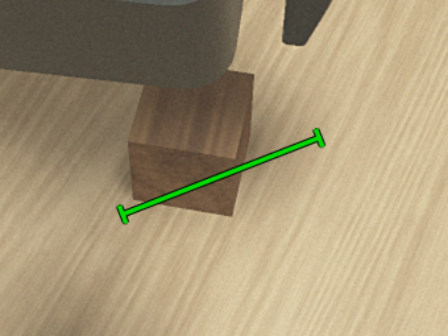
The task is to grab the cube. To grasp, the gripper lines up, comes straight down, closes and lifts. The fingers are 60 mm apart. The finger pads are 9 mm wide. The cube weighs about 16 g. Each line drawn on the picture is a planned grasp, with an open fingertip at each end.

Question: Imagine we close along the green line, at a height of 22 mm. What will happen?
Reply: A finger catches its edge, and pushes it aside.
